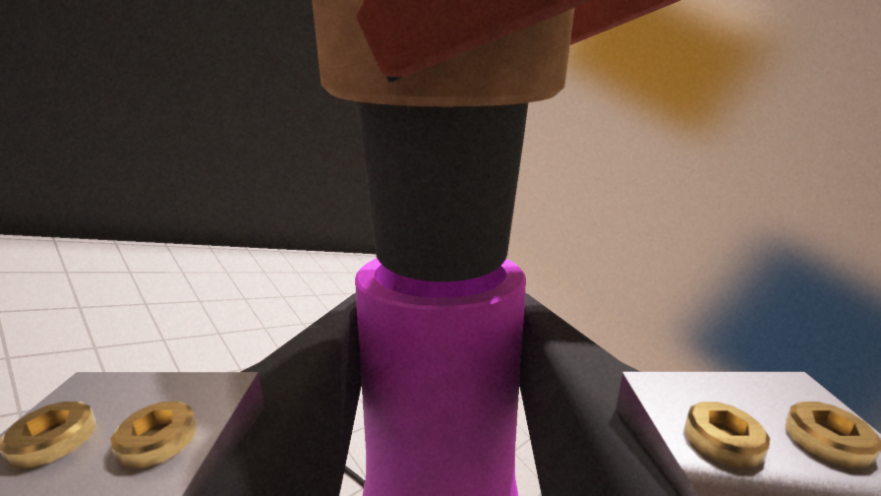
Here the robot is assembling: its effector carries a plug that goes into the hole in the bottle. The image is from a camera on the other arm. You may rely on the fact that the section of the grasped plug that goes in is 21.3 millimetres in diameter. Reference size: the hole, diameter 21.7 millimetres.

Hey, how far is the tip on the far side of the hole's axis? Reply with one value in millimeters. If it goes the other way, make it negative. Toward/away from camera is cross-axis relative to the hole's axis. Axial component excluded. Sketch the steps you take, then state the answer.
Tip at (441, 248), hole at (440, 271)
Gap along the axis ≈ 5.7 mm
Pushed straight in, it lands at (441, 284)
Its miss has a component of 12.7 px closer to the camera
Scale that way ≈ 2.26 px/mm
Offset = 12.7 / 2.26 = 5.6 mm
Answer: -5.6

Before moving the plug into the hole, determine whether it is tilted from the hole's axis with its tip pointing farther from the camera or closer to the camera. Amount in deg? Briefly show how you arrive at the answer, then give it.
If it were straight, the plug would be seen about 73° from end-on
It's seen about 64° from end-on
Its tail end leans 73 - 64 = 9° closer to the camera, so its tip points farther from the camera
Answer: 9° farther

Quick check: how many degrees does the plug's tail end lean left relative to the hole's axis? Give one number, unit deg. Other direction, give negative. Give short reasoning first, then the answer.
Tip at (441, 248)
20 mm back along its center line: (442, 109)
If it were straight, that would be at (441, 108)
The difference has a component of 1.0 px right
At about 7.53 px/mm, that's 1.0 / 7.53 = 0.1 mm
Its tail end leans asin(0.1 / 20) = 0° that way
Answer: 0

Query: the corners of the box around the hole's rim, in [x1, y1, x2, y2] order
[374, 251, 506, 297]

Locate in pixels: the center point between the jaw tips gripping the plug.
(394, 75)

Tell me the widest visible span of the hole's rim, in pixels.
132

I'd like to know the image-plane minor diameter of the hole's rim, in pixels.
46

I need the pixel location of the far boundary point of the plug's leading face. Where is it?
(441, 223)
